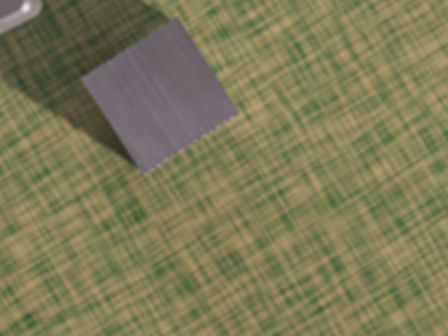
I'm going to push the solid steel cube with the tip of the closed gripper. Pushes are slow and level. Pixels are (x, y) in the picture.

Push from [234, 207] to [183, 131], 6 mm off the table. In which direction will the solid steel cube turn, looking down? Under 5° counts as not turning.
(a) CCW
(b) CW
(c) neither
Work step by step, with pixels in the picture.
In the picture, it goes mostly up.
The center of mass is at [161, 97].
The push's line passes through the center of mass.
Pushing up, through the center of mass, slides it with almost no turn.
Answer: c
